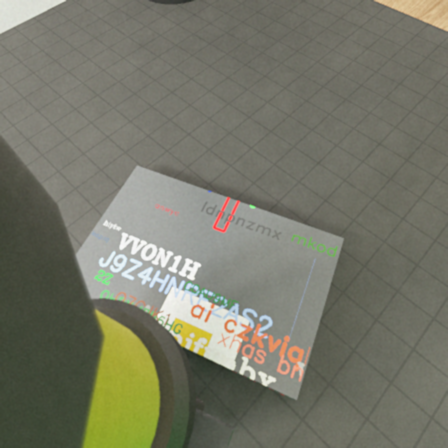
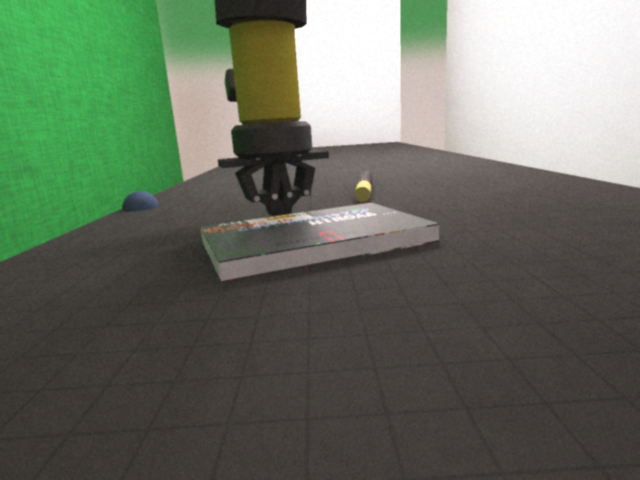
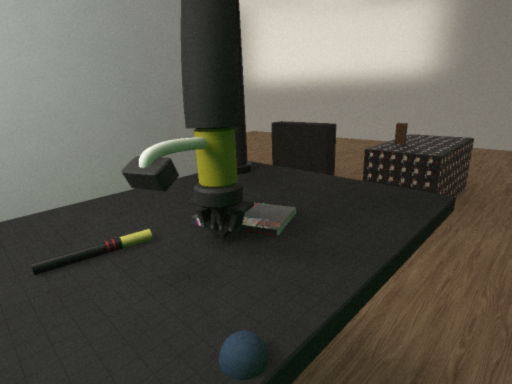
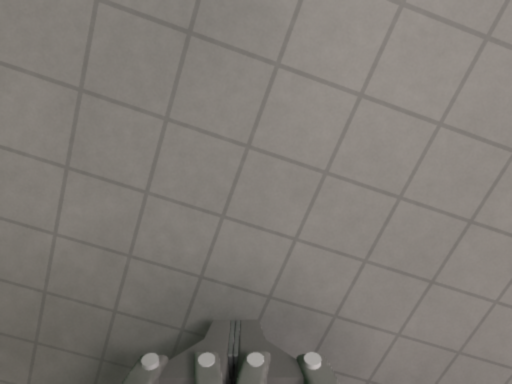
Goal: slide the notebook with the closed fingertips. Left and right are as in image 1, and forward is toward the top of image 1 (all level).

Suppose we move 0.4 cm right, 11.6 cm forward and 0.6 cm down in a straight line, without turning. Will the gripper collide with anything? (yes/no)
yes
